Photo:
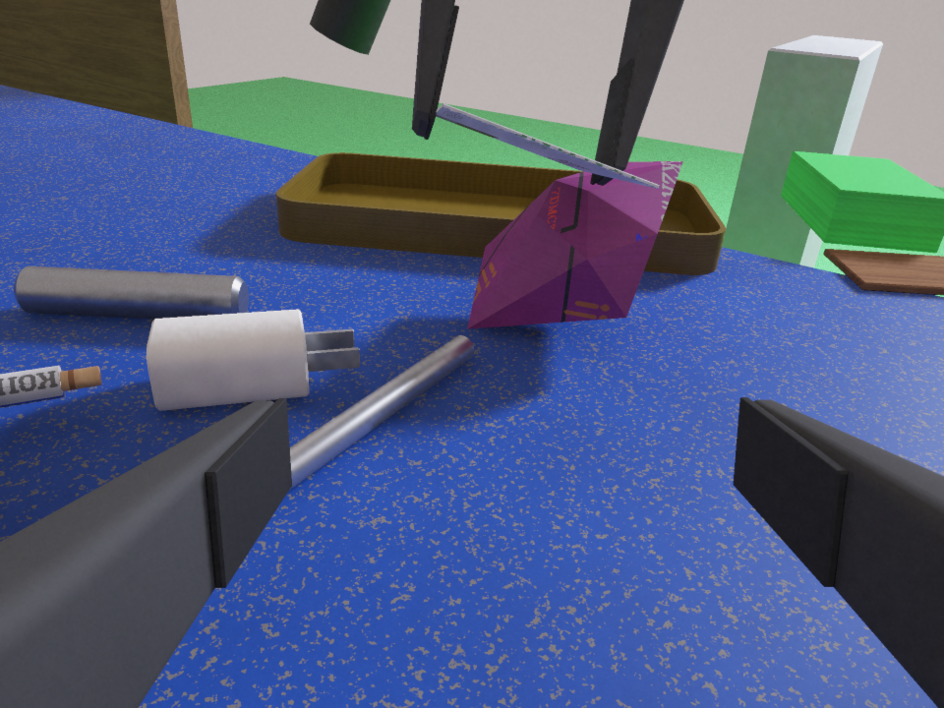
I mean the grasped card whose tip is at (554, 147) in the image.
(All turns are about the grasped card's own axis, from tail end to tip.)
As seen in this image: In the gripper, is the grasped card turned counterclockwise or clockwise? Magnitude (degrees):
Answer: clockwise, 5 degrees
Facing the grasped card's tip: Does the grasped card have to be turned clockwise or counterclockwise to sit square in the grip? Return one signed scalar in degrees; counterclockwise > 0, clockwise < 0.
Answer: 5
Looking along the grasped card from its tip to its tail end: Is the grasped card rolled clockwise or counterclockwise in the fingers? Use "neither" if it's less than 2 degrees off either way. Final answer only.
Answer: clockwise
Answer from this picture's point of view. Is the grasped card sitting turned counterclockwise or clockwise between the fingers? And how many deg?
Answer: clockwise, 5 degrees
